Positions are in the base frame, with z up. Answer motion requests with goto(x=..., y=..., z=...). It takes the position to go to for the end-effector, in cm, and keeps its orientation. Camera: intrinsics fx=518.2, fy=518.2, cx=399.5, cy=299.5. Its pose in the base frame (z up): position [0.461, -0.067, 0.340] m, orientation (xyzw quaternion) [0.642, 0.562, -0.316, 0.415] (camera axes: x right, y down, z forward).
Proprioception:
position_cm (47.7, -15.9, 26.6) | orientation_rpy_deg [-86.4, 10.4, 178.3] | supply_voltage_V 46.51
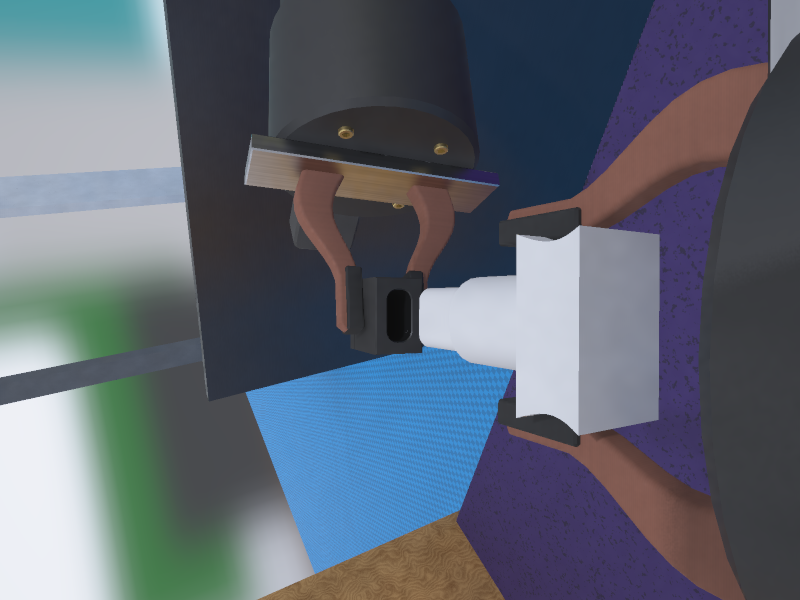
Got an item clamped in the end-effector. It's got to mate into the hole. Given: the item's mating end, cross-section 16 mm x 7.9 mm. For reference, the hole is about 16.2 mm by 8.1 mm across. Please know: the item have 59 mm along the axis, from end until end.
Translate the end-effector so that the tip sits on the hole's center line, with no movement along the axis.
goto(x=47.7, y=-15.9, z=26.6)

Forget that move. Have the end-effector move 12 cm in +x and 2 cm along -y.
goto(x=59.7, y=-17.9, z=26.6)
